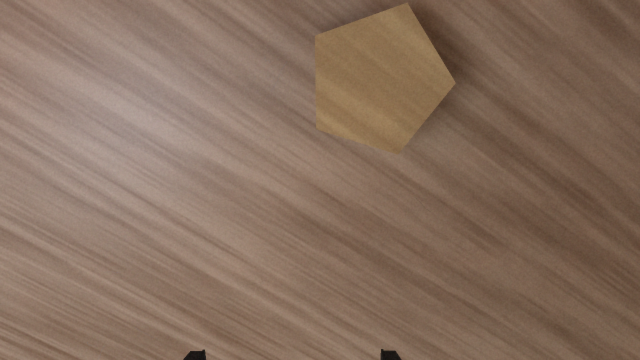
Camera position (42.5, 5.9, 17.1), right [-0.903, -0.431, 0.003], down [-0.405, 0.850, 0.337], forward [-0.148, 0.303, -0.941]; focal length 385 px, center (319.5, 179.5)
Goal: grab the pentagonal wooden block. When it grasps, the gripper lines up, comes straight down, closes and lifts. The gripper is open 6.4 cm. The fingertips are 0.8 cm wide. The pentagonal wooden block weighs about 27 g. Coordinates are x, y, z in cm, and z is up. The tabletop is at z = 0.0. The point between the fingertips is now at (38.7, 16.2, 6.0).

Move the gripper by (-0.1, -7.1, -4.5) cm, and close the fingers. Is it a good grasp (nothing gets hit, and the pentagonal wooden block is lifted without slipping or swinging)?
No.

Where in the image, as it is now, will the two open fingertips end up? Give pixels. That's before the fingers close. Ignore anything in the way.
(293, 158) and (445, 157)
